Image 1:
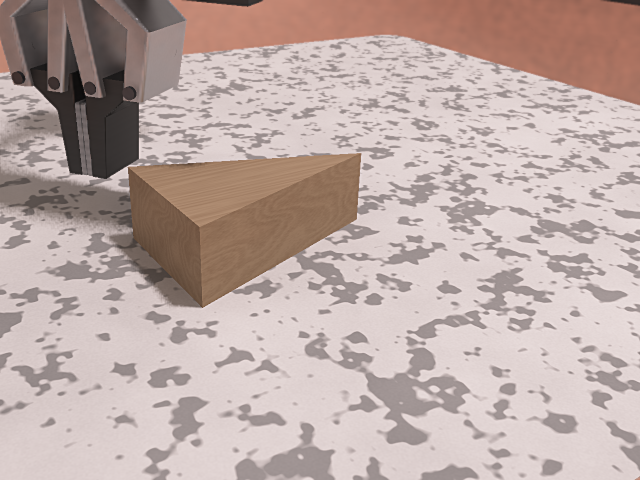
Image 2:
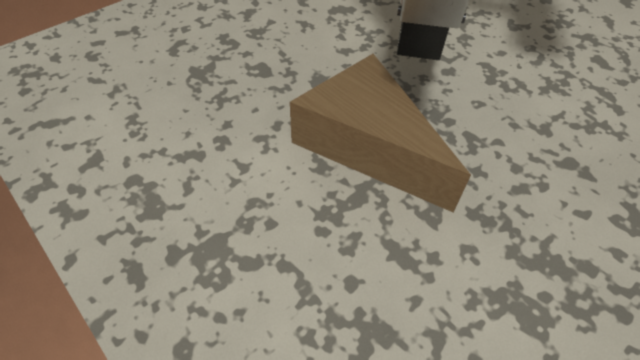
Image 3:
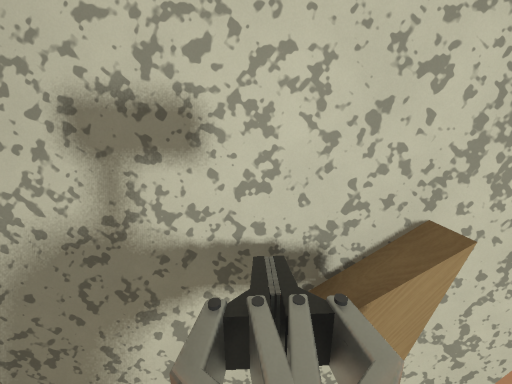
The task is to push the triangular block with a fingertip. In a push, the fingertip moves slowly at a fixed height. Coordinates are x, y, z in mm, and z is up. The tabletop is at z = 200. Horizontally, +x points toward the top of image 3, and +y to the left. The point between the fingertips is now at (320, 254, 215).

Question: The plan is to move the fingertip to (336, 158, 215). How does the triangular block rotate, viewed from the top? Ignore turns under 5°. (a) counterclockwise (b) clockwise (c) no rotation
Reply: b

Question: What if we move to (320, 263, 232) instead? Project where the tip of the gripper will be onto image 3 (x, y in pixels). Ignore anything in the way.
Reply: (252, 300)

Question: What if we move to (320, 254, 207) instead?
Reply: (267, 266)

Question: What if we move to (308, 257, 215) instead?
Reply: (263, 295)

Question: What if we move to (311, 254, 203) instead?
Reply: (266, 276)

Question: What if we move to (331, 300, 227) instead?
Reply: (170, 274)

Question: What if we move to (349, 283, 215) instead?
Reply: (211, 224)
